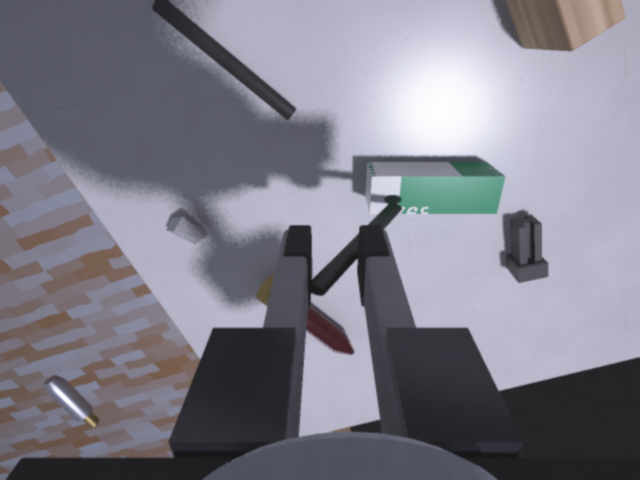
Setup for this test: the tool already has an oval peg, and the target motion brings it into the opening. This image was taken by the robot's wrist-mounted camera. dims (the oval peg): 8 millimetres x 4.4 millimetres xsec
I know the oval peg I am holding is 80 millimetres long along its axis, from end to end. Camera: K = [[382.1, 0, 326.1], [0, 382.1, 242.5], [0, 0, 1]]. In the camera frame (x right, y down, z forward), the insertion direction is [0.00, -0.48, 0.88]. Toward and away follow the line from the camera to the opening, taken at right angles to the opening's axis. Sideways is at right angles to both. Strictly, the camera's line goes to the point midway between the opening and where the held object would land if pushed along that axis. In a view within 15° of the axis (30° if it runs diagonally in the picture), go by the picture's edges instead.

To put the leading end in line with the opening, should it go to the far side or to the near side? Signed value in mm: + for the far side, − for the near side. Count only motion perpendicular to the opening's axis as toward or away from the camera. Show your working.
Leading end at (395, 206), opening at (392, 199)
Gap along the axis ≈ 7.4 mm
Pushed straight in, it lands at (392, 201)
Its miss has a component of 1.5 px to the far side
Scale that way ≈ 1.75 px/mm
Offset = 1.5 / 1.75 = 0.9 mm
So: -0.9
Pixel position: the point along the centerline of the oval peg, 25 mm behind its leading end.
(375, 227)
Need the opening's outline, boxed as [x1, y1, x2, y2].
[384, 195, 401, 204]
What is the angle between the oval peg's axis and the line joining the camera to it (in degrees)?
30
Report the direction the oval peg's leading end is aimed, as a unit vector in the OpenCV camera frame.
[0.49, -0.44, 0.75]
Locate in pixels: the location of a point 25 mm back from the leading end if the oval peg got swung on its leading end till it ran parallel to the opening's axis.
(403, 228)
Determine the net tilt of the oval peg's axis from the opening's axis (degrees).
29
